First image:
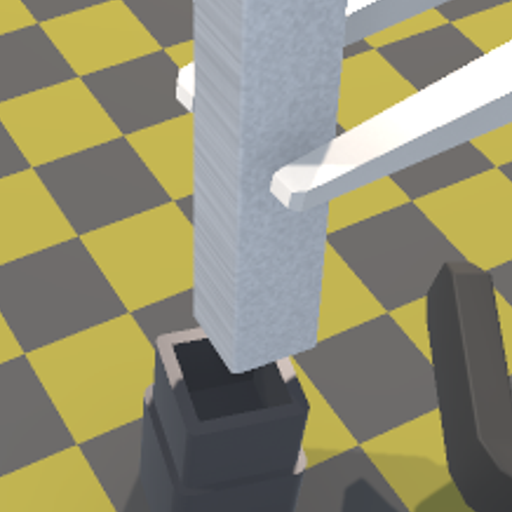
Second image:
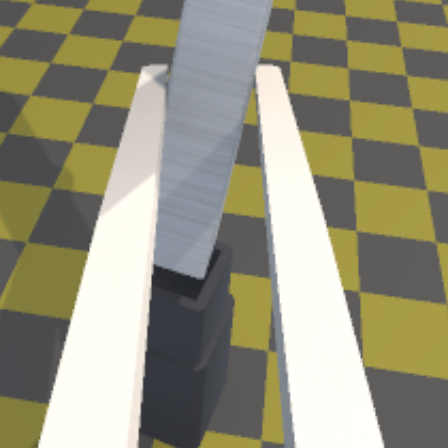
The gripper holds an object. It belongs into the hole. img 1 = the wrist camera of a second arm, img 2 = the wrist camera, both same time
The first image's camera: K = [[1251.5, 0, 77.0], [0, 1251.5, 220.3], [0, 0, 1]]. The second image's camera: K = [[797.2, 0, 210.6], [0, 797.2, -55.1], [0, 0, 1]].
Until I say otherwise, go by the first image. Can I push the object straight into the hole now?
Not yet. Swing the object's top 4° right and 5° toward the camera, pivoting on its tip. Twist it 8° clockwise, as seen from its top. Move the object 3 mm left and 3 mm toward the camera. Then slide it straight in.
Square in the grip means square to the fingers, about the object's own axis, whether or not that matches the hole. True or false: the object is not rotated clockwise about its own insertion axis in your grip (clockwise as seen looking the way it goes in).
False
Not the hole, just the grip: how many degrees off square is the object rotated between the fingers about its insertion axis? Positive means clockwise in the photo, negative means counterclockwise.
13°
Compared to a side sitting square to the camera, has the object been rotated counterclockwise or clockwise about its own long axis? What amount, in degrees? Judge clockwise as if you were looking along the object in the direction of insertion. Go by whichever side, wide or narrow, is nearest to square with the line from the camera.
Counterclockwise, 29°
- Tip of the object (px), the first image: (254, 328)
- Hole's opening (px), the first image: (231, 373)
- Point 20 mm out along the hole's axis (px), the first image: (239, 316)
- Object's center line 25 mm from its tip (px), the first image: (257, 242)
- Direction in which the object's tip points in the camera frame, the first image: [0.06, 0.75, 0.66]
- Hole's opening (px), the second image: (176, 263)
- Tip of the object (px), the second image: (177, 244)
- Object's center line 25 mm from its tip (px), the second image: (192, 175)
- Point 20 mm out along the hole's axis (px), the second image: (179, 210)
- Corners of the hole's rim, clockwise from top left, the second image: (159, 230), (221, 250), (196, 300), (129, 277)
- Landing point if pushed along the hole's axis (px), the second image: (175, 276)
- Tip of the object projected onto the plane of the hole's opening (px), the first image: (248, 363)
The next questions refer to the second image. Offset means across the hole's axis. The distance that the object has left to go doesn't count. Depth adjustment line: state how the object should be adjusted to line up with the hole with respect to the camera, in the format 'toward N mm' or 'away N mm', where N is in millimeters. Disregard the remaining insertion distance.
away 5 mm
